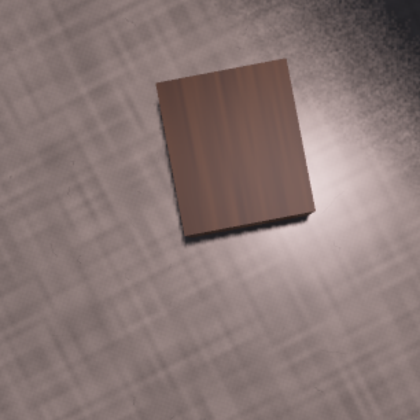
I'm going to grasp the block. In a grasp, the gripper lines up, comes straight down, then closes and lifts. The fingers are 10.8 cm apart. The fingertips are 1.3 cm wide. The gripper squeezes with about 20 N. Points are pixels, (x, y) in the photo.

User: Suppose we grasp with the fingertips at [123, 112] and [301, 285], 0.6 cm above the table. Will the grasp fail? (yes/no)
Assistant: yes
